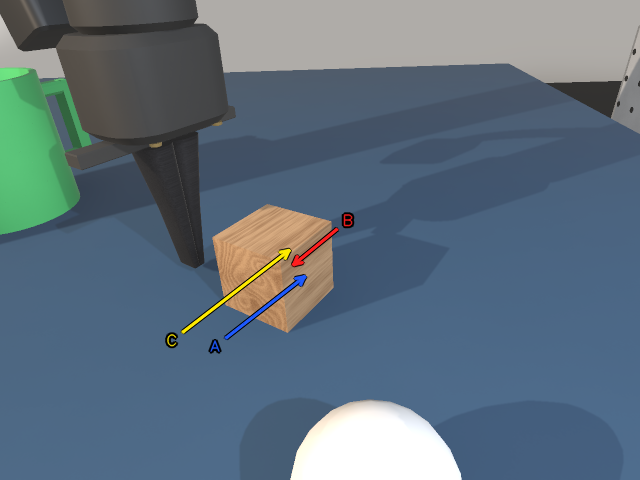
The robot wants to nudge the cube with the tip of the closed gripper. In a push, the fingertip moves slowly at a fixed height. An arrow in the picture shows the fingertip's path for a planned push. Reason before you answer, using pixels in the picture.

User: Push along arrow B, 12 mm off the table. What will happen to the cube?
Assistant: Center of mass: [276, 264]
Path: [336, 229] to [293, 264]
The line of the push goes through the center of mass.
That leaves almost no lever to turn it.
Answer: It slides along with almost no turn.
